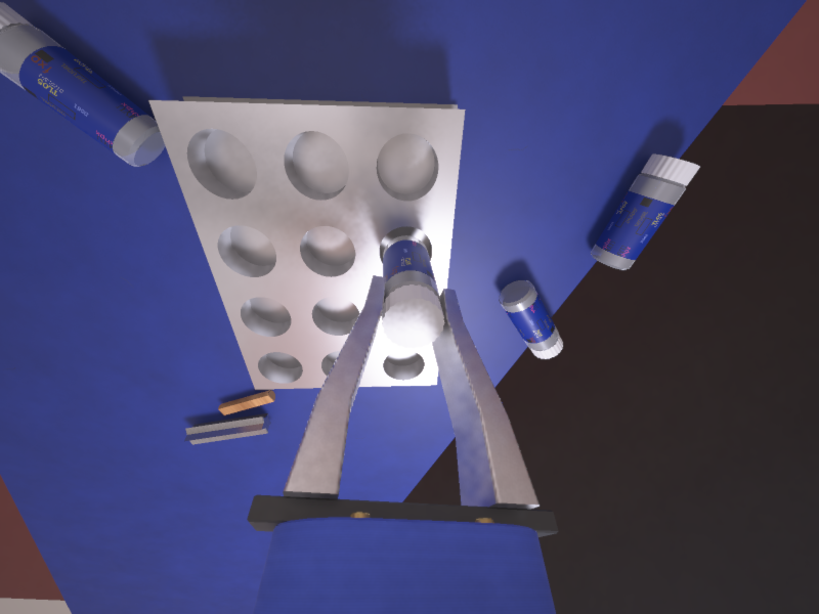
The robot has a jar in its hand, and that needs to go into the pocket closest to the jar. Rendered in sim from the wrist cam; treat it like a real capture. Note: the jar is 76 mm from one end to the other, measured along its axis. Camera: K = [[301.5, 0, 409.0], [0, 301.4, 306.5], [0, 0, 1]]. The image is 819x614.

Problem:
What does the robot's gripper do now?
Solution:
It's lined up and straight, so push it straight in.
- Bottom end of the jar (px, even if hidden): x=405, y=256
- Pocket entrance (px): x=406, y=252
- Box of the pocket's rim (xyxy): [379, 226, 432, 276]
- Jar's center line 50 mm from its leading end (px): x=410, y=295
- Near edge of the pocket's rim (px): x=403, y=226
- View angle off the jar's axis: 24 degrees
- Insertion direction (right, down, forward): [-0.06, -0.54, 0.84]
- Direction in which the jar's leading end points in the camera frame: [-0.06, -0.55, 0.83]
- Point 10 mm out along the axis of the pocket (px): x=406, y=258
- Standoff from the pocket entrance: 1.9 mm
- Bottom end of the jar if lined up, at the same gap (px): x=406, y=253
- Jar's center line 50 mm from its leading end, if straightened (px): x=409, y=294
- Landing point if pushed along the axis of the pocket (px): x=405, y=255
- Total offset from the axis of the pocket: 1.7 mm
